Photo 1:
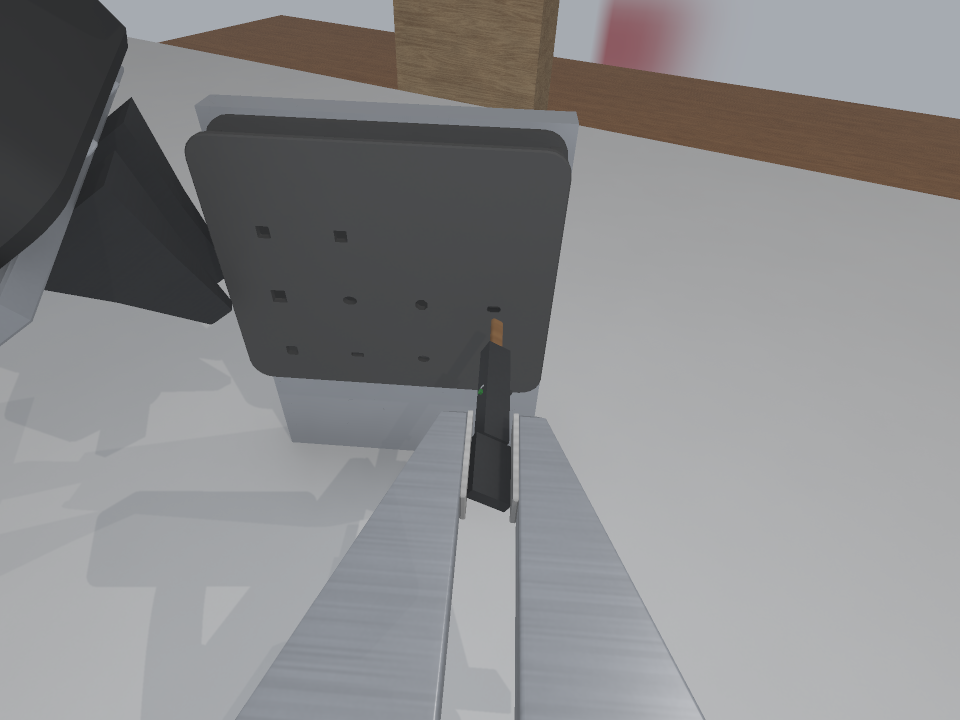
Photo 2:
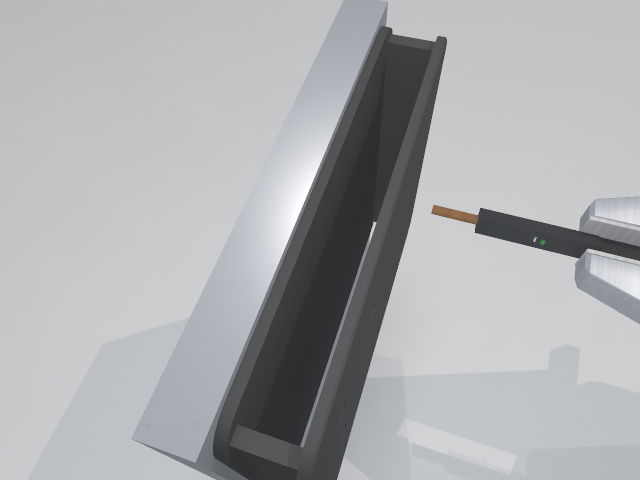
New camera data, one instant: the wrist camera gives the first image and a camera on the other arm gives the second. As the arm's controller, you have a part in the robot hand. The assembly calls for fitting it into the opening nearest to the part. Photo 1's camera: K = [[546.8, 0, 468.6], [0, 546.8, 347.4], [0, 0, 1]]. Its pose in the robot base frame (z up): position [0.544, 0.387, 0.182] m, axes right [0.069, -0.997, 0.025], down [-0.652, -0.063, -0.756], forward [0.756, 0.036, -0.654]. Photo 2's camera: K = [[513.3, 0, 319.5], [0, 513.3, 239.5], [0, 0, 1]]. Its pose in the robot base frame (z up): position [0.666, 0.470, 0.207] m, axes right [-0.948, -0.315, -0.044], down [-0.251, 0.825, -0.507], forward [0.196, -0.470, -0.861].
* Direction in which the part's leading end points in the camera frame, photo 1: [0.07, -0.65, 0.76]
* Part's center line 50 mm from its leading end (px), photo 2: (622, 255)
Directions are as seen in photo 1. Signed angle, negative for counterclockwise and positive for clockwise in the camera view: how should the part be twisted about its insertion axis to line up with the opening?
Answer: -29°
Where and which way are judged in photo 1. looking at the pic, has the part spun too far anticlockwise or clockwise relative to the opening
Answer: clockwise
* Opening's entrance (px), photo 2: (409, 207)
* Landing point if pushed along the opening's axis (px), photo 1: (497, 309)
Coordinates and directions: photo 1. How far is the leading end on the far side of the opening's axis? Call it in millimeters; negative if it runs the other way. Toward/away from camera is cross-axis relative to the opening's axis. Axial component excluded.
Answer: -0.1
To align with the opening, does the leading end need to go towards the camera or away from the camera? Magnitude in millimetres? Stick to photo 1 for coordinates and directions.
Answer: Away, 0.1 mm
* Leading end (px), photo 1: (497, 322)
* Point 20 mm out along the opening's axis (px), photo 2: (481, 224)
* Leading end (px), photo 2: (432, 209)
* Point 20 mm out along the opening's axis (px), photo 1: (491, 354)
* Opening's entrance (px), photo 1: (493, 309)
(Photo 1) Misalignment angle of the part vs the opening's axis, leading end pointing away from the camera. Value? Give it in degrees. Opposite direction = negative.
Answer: 0
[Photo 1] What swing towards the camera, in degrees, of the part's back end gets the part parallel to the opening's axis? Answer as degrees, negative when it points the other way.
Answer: 0
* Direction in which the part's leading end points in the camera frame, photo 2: [-0.95, -0.25, 0.20]
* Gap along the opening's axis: 6.1 mm
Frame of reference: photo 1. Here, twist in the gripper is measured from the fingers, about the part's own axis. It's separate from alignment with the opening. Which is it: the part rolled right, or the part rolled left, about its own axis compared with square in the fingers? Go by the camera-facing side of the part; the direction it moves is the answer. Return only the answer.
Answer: Right
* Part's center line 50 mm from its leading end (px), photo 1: (490, 466)
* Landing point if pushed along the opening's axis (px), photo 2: (410, 204)
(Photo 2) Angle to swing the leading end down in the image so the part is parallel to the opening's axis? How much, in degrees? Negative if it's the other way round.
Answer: 0
